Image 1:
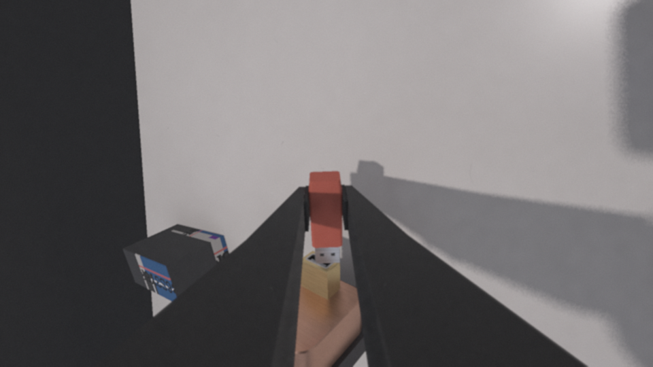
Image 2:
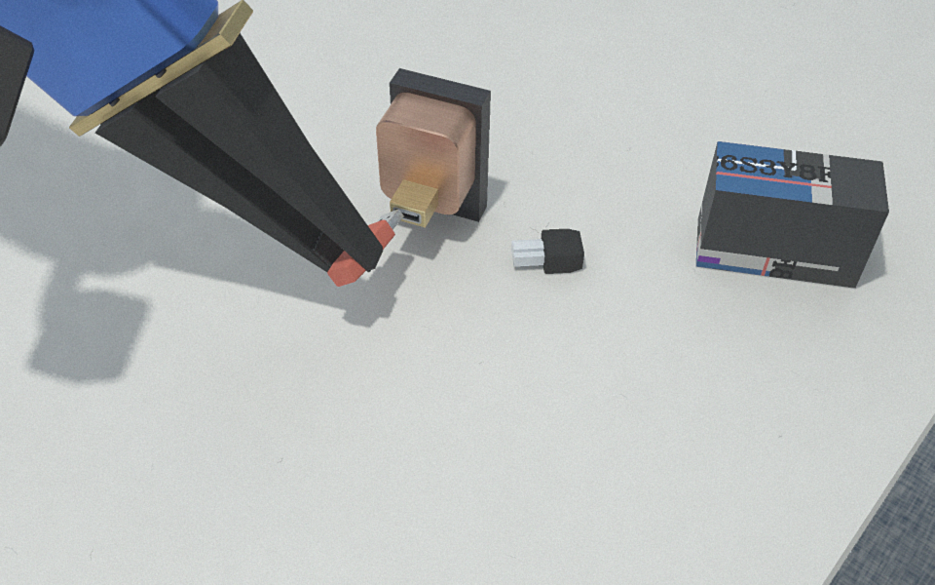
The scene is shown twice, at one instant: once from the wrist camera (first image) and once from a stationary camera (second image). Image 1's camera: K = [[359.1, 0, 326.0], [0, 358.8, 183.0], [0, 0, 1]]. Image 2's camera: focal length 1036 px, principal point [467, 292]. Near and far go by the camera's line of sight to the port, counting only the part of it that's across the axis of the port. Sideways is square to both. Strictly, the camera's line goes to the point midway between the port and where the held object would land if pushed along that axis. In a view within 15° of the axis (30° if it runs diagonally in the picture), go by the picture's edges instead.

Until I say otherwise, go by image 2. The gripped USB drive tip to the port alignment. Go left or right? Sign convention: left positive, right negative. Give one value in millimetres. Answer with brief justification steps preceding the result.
Tip at [393, 215], port at [407, 215]
Gap along the axis ≈ 3.1 mm
Pushed straight in, it lands at [395, 211]
Its miss has a component of 12.0 px left
Scale that way ≈ 2.12 px/mm
Offset = 12.0 / 2.12 = 5.7 mm
Answer: -5.7
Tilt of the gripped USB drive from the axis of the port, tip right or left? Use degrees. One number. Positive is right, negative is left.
6
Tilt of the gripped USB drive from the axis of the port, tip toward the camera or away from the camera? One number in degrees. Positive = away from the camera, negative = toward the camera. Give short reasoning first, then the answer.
If it were straight, the gripped USB drive would be seen about 50° from end-on
It's seen about 47° from end-on
Its back end leans 50 - 47 = 3° toward the camera, so its tip points away from the camera
Answer: 3
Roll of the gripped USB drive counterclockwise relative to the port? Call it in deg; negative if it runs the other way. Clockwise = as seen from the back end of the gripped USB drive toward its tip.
39
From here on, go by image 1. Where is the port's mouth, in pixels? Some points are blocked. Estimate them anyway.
[319, 260]
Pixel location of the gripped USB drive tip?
[327, 260]
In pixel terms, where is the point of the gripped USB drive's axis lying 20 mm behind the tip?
[326, 228]
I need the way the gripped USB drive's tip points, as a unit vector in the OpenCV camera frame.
[0.03, 0.86, 0.51]
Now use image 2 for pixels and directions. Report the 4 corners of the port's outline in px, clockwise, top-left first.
[394, 208], [419, 215], [419, 222], [395, 215]
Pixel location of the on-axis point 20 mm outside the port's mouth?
[390, 244]
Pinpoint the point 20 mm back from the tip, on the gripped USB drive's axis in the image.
[372, 240]
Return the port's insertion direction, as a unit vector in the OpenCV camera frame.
[0.36, -0.70, 0.61]
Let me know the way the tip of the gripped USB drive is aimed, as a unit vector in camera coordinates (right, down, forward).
[0.43, -0.61, 0.67]
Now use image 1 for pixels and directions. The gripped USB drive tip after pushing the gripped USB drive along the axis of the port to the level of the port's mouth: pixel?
[327, 265]
